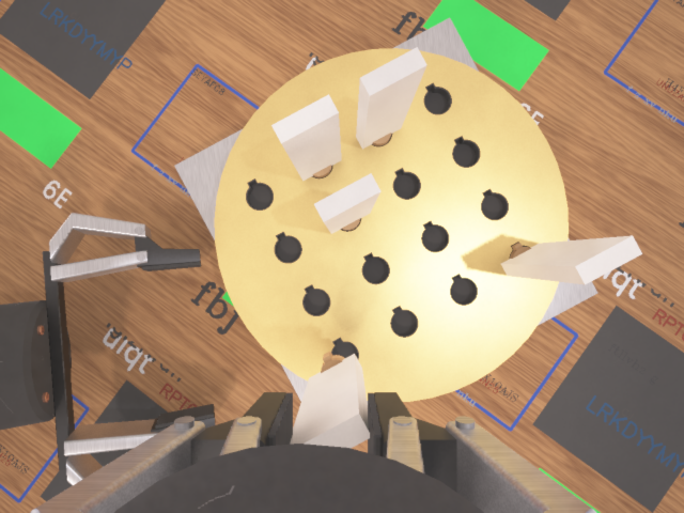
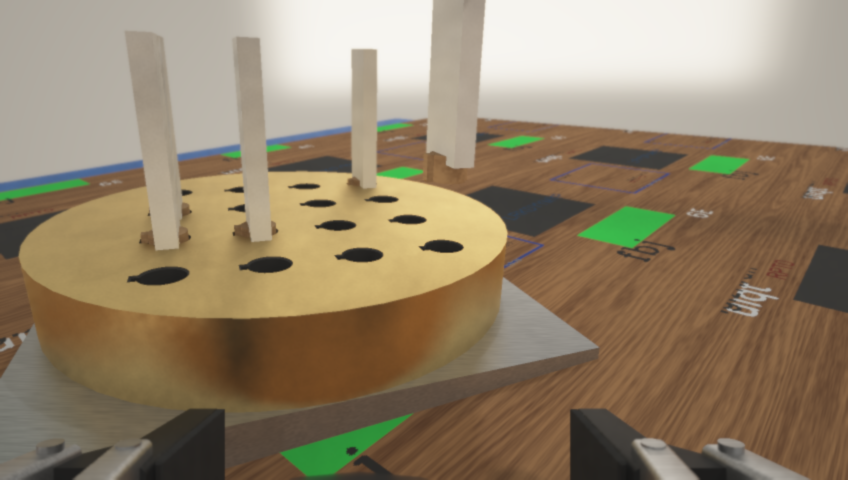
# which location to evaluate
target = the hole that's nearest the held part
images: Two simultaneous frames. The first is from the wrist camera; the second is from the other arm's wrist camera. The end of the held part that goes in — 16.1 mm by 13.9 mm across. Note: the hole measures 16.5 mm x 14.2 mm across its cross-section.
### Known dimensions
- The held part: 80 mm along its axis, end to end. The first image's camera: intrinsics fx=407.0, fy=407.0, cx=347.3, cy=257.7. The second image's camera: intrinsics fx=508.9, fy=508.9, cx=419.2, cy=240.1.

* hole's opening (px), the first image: (345, 355)
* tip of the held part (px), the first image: (336, 369)
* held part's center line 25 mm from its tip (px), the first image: (334, 385)
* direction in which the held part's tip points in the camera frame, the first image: [0.00, 0.00, 1.00]
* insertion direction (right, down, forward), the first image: [0.00, 0.00, 1.00]
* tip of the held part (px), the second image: (447, 180)
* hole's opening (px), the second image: (443, 246)
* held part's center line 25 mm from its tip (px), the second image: (451, 109)
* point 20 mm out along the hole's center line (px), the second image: (446, 196)
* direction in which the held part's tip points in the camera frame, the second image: [-0.04, 0.94, 0.33]
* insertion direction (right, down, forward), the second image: [-0.04, 0.94, 0.33]
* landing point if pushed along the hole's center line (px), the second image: (443, 249)
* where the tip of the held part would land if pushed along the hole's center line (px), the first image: (337, 355)

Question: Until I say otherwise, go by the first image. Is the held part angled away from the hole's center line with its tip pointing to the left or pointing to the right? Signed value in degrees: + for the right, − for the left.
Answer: 0

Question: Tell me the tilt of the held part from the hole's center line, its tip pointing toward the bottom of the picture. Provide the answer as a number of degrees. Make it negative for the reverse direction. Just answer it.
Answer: 0

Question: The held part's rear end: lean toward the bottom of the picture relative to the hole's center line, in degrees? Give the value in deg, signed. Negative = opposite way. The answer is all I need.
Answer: 0

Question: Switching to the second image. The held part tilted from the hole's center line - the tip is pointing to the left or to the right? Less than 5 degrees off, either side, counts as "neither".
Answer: neither
